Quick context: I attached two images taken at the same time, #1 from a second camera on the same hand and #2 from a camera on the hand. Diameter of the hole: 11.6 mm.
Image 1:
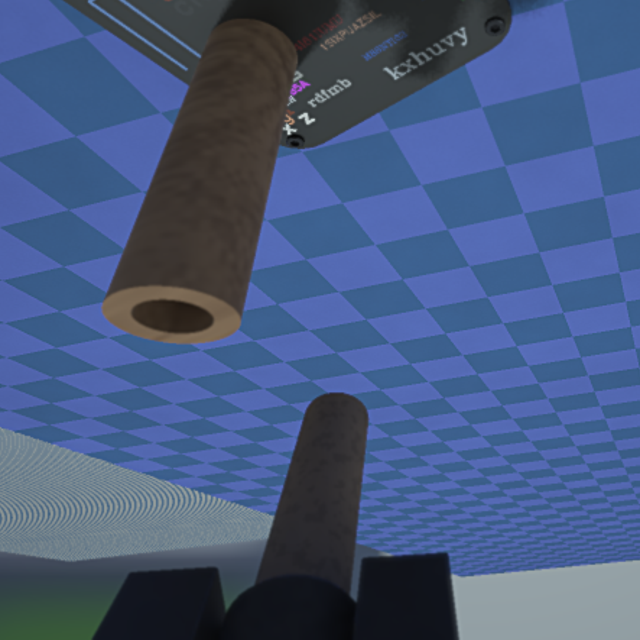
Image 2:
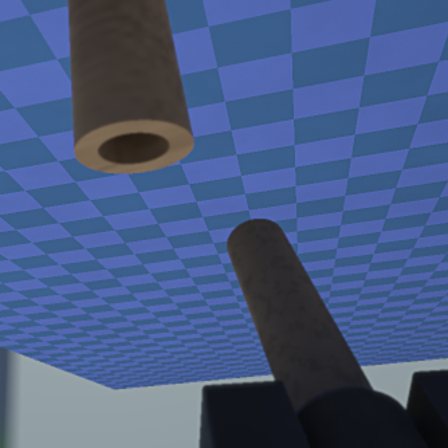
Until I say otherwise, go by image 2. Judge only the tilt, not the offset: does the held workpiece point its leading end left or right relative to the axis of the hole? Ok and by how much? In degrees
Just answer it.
left, 7°
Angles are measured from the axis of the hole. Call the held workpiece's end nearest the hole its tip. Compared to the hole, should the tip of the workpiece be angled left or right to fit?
Right.
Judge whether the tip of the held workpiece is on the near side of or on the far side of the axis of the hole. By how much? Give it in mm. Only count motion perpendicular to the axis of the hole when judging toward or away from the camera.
far side, 24.7 mm
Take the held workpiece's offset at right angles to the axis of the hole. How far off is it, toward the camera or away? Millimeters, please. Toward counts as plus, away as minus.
-24.7 mm
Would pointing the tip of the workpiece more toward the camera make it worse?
No
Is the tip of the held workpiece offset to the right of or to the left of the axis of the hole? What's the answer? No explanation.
right
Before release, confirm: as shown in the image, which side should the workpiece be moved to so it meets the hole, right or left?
Left
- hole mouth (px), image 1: (173,317)
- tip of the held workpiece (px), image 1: (336,418)
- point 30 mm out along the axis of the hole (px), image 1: (96,571)
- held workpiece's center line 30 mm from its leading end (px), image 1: (296,621)
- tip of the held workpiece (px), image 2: (255,242)
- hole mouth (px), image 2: (133,149)
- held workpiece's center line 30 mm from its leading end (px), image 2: (343,430)
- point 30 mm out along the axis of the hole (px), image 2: (162,384)
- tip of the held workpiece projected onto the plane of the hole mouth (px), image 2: (242,190)
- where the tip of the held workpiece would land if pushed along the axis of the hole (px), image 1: (341,362)
